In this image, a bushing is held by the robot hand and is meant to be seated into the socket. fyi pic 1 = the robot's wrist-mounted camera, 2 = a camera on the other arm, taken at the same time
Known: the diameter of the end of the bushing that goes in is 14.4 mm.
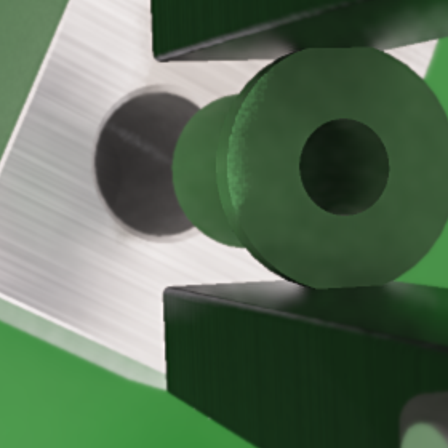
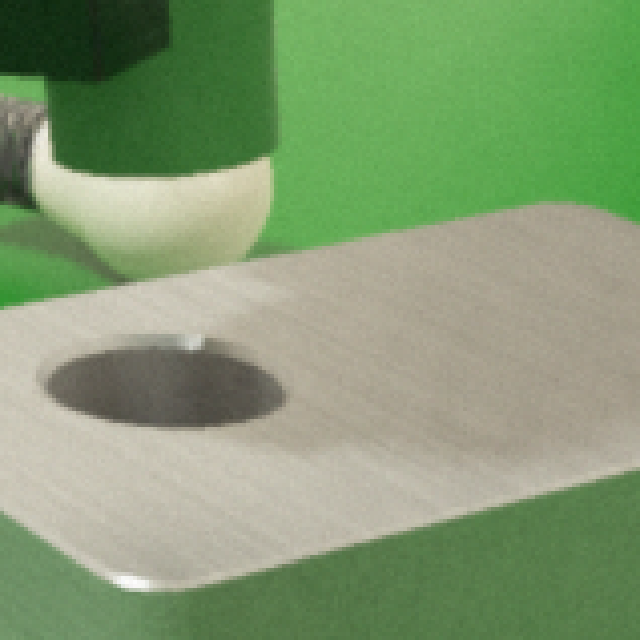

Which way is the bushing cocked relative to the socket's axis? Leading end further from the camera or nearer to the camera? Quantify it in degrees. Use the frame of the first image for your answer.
5.9 deg further
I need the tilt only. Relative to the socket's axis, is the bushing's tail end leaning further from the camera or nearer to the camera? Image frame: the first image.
nearer
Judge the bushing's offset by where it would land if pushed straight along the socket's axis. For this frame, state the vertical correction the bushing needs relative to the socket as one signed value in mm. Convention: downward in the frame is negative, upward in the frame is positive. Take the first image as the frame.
+1.5 mm
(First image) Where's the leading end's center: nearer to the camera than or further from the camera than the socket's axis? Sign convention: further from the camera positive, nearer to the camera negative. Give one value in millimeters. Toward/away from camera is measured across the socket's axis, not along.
-0.2
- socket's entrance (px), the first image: (164, 163)
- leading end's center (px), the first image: (246, 170)
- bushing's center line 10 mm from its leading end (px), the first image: (299, 168)
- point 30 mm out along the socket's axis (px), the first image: (339, 144)
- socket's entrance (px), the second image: (165, 378)
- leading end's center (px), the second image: (164, 147)
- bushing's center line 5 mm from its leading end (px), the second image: (160, 68)
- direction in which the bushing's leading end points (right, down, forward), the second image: [0.07, 0.93, 0.37]
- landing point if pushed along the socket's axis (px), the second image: (153, 385)
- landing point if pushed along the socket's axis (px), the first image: (164, 177)
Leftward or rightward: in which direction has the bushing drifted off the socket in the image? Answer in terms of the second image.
Leftward
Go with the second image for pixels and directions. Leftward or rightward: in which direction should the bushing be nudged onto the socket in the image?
Rightward
